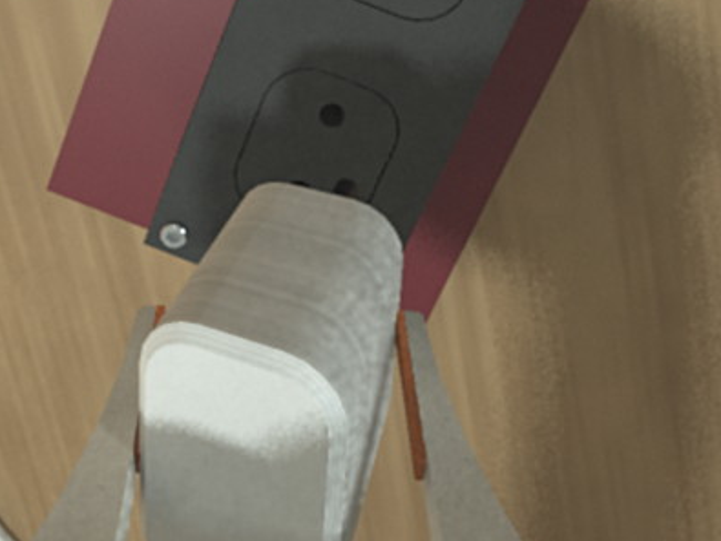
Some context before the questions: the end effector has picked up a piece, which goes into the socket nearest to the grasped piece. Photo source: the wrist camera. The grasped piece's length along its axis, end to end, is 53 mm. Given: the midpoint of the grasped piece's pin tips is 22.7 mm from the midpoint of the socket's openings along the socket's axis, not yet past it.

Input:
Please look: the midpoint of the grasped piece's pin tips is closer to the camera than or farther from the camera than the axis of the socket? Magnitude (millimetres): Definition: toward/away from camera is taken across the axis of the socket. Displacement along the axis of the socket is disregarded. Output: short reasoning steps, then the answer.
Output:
Leading end at (344, 236), socket at (315, 154)
Gap along the axis ≈ 22.7 mm
Pushed straight in, it lands at (343, 167)
Its miss has a component of 12.2 px farther from the camera
Scale that way ≈ 4.39 px/mm
Offset = 12.2 / 4.39 = 2.8 mm
Answer: 2.8 mm farther

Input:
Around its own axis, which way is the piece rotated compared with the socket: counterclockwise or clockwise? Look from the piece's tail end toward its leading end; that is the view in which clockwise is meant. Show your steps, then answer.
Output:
Across its leading end, its midline runs from (333, 233) to (356, 238)
Matched to the socket, that would run from (334, 229) to (355, 242)
So it's rolled about 18° counterclockwise
Answer: Counterclockwise

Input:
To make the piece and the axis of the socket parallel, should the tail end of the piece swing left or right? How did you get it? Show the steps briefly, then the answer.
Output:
Leading end at (344, 236)
50 mm back along its center line: (239, 471)
If it were straight, that would be at (349, 497)
The difference has a component of 110.8 px left
At about 8.31 px/mm, that's 110.8 / 8.31 = 13.3 mm
Its tail end leans asin(13.3 / 50) = 15° that way, so its leading end points right
Answer: Right

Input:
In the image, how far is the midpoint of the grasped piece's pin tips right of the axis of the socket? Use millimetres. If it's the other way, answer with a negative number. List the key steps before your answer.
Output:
Leading end at (344, 236), socket at (315, 154)
Gap along the axis ≈ 22.7 mm
Pushed straight in, it lands at (343, 167)
Its miss has a component of 28.7 px right
Scale that way ≈ 4.86 px/mm
Offset = 28.7 / 4.86 = 5.9 mm
Answer: 5.9

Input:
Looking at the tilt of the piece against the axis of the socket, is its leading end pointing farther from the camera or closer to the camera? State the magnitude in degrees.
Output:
1° farther

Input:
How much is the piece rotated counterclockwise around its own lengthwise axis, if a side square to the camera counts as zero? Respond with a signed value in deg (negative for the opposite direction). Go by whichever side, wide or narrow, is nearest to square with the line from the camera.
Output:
17
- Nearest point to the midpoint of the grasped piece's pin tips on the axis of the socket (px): (312, 220)
